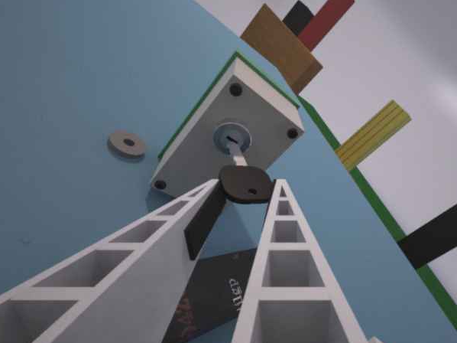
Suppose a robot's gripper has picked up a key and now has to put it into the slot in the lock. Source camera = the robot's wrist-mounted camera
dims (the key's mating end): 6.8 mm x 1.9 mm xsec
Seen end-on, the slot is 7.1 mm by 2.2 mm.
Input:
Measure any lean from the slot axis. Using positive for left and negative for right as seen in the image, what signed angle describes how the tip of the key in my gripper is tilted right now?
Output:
16°

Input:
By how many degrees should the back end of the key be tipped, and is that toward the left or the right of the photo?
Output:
16°, toward the left.

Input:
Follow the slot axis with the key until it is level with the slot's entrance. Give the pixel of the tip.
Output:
(230, 141)

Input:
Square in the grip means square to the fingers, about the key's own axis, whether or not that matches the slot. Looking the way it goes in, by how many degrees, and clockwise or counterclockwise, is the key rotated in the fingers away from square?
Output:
It's rotated 23° clockwise away from square.

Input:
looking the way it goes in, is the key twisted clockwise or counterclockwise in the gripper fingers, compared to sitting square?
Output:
clockwise

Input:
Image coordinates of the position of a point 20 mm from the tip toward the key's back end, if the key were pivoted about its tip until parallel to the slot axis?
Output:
(227, 163)

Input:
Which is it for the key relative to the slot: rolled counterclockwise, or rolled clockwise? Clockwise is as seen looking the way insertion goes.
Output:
counterclockwise

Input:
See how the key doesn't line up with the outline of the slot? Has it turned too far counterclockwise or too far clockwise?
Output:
counterclockwise

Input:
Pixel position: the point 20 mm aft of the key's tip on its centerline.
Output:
(239, 163)

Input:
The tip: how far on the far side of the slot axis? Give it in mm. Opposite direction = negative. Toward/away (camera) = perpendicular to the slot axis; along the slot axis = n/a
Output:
+1

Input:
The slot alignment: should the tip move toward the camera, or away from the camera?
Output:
toward

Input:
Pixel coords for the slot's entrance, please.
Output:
(232, 140)

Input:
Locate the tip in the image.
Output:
(230, 142)
